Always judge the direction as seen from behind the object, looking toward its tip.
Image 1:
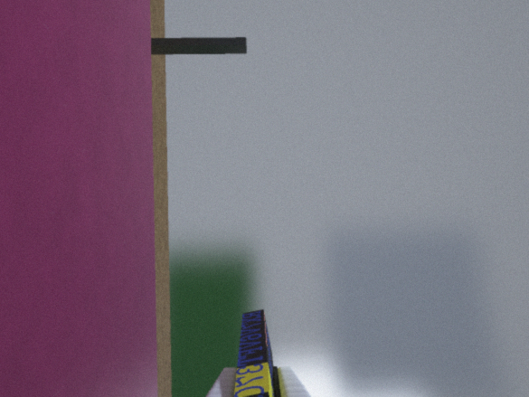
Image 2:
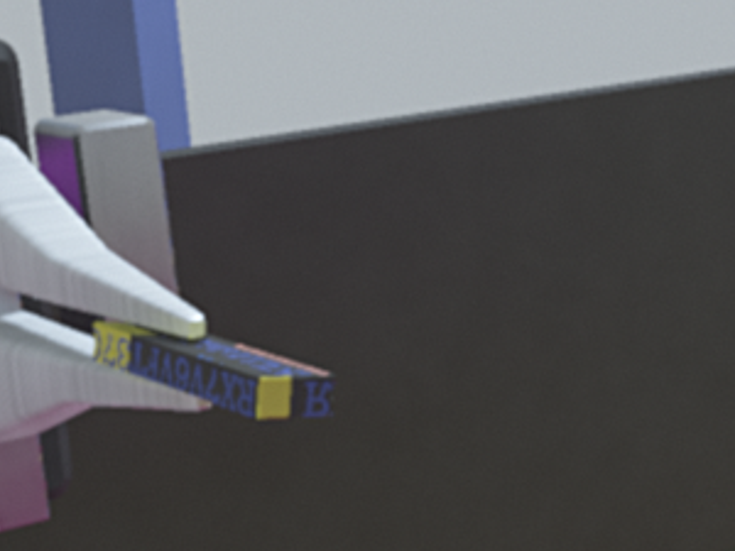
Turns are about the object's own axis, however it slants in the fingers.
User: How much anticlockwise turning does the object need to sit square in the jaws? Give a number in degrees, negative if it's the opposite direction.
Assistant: -10
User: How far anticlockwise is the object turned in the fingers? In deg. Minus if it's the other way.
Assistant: +10
